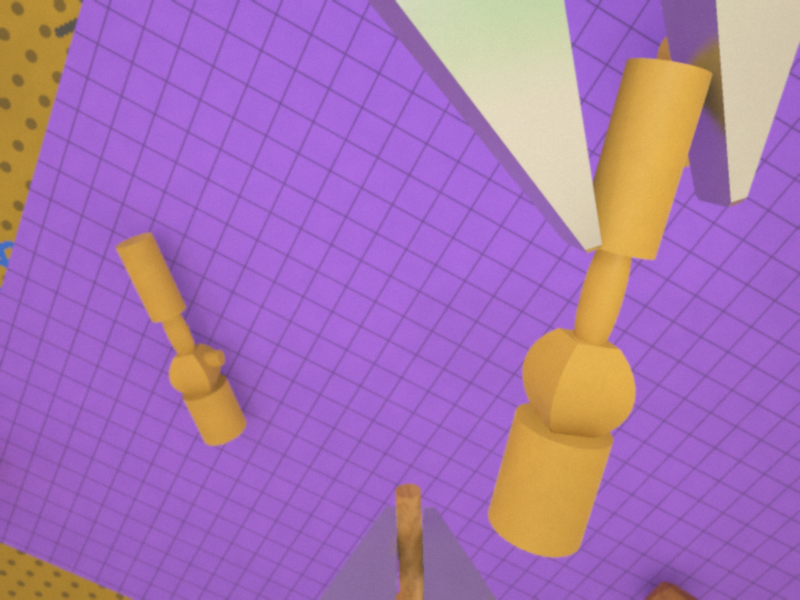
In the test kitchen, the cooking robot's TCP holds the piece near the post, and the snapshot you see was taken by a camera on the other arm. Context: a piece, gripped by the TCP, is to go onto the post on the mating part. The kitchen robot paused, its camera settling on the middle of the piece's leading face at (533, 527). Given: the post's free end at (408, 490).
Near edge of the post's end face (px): (407, 498)
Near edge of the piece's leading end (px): (539, 556)
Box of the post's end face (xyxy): [395, 483, 420, 498]
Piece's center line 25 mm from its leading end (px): (571, 397)
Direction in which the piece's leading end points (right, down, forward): [-0.20, 0.95, 0.25]
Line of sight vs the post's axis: 57°
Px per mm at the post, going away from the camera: 2.9
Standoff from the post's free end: 3 mm
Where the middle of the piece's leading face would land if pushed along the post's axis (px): (533, 539)
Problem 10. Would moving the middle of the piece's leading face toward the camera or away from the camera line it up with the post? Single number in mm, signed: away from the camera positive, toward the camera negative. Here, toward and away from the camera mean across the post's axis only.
14
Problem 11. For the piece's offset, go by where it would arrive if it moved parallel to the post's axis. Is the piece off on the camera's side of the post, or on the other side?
the camera's side
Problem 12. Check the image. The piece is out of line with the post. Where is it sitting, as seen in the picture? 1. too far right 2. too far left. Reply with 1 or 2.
1
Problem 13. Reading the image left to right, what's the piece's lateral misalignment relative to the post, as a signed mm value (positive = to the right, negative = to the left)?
+23 mm
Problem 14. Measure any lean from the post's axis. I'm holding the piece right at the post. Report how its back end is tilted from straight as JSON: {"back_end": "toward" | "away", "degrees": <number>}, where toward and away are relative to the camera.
{"back_end": "away", "degrees": 3}
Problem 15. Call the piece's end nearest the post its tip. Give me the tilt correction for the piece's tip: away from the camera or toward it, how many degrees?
Away from the camera, 3°
